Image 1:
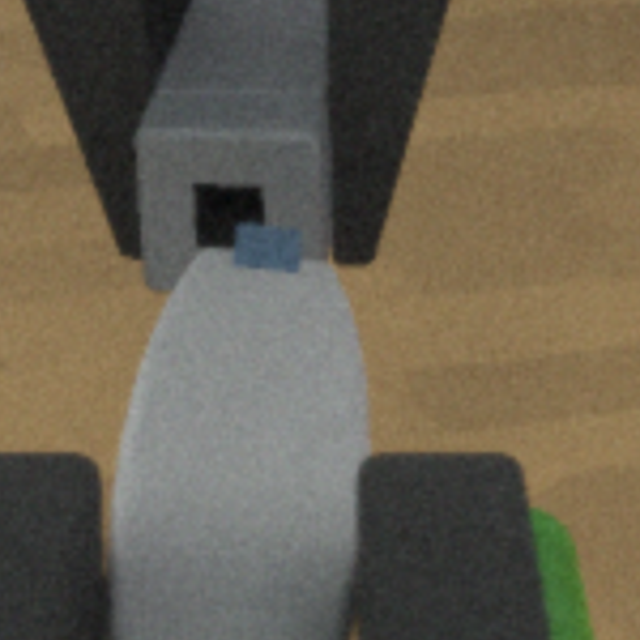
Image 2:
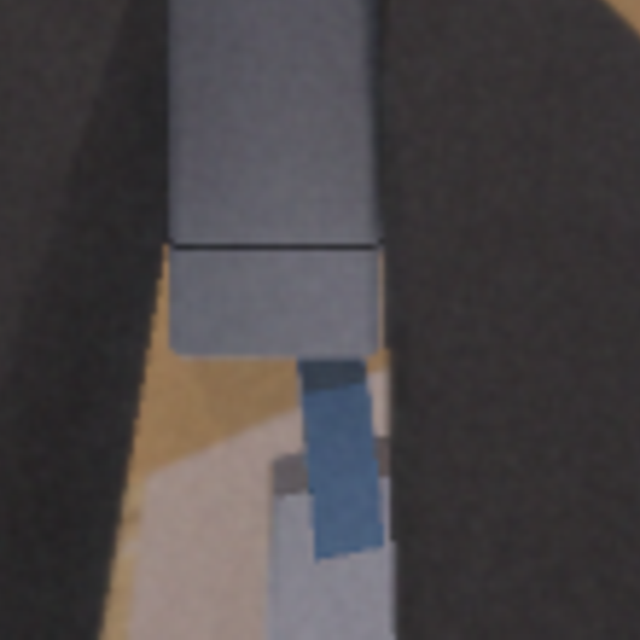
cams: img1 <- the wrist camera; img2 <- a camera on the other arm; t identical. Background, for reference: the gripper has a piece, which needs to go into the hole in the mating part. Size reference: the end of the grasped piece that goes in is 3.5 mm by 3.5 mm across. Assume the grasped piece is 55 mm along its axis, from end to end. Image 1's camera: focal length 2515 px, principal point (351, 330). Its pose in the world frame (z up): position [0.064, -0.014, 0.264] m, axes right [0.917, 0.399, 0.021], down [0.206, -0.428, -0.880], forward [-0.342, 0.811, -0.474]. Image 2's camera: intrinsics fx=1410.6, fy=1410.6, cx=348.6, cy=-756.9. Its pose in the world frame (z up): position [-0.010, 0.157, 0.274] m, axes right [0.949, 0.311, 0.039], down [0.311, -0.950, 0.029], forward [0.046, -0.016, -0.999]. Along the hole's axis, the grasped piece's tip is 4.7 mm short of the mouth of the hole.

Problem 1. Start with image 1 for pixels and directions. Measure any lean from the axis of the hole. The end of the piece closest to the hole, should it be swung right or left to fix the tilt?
It should be swung right.
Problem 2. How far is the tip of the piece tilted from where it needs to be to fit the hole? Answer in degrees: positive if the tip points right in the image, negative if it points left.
-2°
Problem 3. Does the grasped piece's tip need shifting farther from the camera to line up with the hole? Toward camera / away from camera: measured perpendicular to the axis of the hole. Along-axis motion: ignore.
Yes
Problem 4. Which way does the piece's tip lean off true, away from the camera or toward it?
Away
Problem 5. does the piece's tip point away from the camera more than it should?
yes
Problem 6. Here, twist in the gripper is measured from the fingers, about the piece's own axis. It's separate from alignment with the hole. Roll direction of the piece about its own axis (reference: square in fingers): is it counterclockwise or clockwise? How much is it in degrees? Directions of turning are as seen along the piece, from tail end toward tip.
Clockwise, 7°
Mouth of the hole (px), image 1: (229, 216)
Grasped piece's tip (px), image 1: (267, 255)
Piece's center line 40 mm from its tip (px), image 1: (235, 550)
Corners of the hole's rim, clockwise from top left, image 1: (192, 183), (263, 185), (265, 249), (196, 247)
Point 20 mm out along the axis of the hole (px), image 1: (175, 391)
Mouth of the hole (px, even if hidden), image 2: (279, 280)
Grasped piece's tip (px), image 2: (332, 366)
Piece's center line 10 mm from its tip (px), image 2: (350, 577)
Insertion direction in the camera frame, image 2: [0.00, -1.00, -0.04]
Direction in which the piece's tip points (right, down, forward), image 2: [-0.09, -0.99, 0.13]
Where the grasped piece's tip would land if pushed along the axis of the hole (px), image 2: (332, 279)
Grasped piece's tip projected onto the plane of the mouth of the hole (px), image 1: (277, 218)
